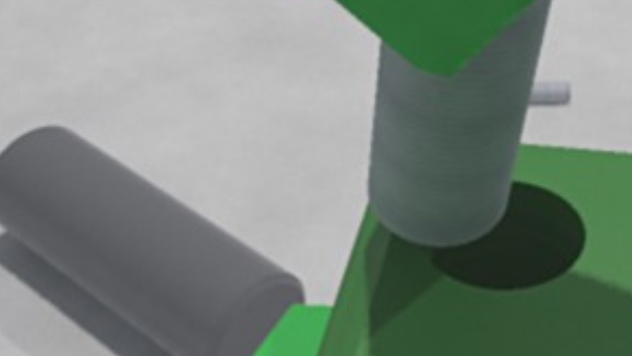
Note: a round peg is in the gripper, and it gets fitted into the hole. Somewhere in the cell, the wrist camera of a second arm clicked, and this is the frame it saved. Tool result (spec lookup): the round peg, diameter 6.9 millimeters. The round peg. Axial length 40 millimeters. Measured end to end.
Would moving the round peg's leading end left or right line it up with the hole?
right

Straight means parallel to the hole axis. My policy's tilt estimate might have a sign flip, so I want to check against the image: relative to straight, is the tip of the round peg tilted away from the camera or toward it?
The tip is tilted away from the camera.

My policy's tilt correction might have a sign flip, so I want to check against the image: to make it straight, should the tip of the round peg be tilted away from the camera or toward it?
The tip should be tilted toward the camera.

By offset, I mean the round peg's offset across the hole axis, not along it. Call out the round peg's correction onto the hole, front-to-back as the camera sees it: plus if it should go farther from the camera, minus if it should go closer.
-1.3 mm

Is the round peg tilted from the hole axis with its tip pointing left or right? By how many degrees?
6° left
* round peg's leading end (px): (438, 188)
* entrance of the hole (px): (503, 231)
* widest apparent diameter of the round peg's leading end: 141 px
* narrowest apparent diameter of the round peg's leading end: 111 px
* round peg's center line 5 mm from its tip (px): (448, 120)
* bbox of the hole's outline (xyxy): [419, 180, 585, 290]
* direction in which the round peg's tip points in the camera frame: [-0.19, 0.71, 0.68]
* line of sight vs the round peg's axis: 38°
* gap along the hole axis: 1.6 mm
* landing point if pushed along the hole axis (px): (438, 214)
